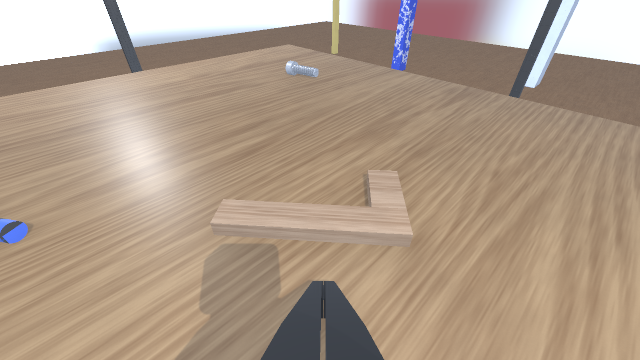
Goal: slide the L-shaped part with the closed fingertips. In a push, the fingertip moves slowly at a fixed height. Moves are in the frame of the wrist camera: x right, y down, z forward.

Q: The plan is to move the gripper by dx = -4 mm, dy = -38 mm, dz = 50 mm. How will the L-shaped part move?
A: It slides, and turns clockwise by about 10° (seen from above).

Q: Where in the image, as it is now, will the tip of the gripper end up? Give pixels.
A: (317, 215)

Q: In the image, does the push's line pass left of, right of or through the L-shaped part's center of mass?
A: Left of it
